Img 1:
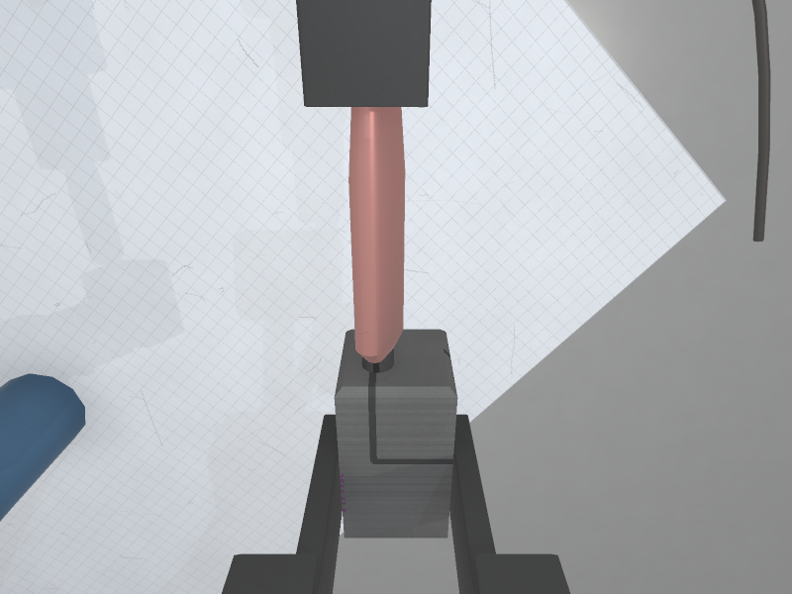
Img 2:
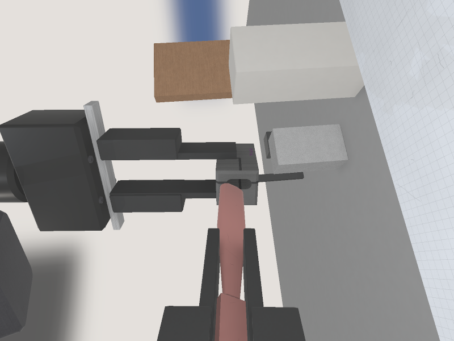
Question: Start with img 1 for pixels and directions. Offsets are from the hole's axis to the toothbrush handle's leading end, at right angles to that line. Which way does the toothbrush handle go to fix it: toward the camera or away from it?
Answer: Away from the camera, 4.9 mm.

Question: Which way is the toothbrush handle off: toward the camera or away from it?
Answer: Toward the camera, 4.9 mm.

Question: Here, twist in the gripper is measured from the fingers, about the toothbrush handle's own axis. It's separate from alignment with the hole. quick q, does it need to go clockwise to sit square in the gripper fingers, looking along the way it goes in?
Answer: no

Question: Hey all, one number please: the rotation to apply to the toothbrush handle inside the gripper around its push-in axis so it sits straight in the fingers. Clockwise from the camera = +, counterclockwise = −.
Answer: -26°

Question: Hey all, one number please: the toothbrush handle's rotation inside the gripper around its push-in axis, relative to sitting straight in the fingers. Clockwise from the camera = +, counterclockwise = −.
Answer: 26°

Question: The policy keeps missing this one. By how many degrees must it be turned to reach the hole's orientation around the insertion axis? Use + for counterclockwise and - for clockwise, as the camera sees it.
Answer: 26°
